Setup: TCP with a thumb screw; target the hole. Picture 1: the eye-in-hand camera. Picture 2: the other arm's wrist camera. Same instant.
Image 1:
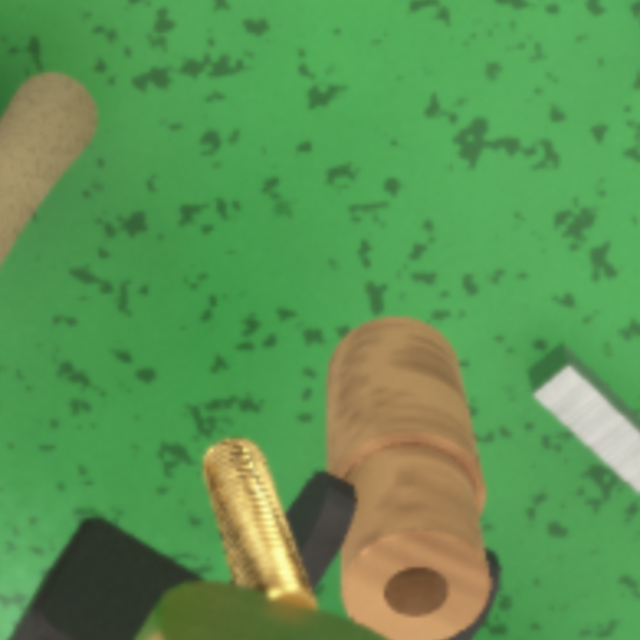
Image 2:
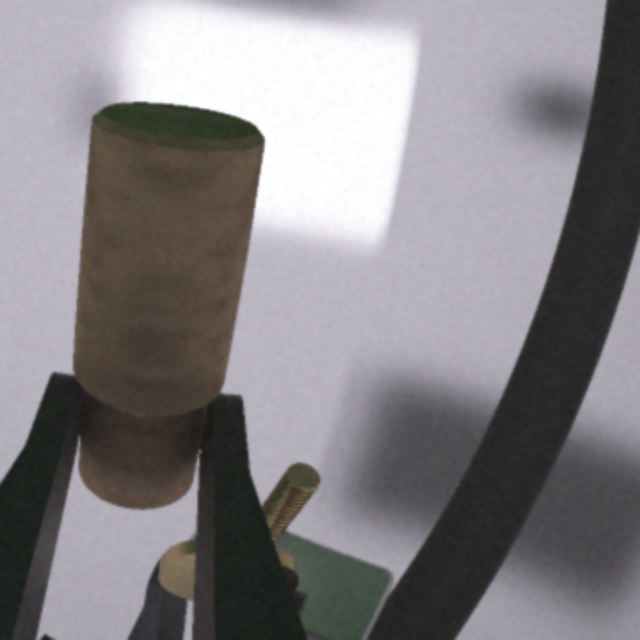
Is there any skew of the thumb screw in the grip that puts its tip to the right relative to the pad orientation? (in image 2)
Yes
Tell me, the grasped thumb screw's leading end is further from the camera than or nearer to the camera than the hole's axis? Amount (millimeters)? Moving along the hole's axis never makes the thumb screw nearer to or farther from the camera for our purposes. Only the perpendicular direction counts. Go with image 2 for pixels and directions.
Further, 13 mm
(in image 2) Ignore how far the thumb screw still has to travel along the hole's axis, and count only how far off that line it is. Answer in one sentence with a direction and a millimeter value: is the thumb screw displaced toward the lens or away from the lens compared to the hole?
It is displaced 13 mm away from the lens.
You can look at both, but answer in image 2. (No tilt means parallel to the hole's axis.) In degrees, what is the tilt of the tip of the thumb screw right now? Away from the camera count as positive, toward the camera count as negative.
-3°
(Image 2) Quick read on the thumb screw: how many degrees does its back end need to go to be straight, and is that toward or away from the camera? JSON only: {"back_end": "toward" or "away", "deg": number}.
{"back_end": "toward", "deg": 3}
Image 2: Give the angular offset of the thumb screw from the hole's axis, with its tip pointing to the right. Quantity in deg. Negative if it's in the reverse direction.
13
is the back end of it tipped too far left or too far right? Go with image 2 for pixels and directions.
left
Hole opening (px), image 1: (416, 592)
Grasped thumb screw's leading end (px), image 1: (232, 462)
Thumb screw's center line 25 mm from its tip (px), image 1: (287, 635)
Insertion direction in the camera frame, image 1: [0.00, -0.30, 0.95]
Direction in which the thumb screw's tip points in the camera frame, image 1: [-0.23, -0.32, 0.92]
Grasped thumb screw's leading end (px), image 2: (305, 475)
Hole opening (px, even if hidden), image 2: (136, 471)
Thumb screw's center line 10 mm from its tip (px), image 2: (278, 511)
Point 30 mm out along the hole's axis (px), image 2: (120, 591)
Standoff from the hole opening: 5 mm
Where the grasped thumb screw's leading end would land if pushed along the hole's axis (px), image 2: (312, 449)
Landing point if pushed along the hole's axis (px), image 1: (236, 432)
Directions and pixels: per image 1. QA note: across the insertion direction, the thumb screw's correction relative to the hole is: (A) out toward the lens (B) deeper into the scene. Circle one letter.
B
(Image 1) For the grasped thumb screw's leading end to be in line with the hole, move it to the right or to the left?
Right
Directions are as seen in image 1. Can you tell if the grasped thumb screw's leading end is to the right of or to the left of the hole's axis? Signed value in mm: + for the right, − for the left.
-18
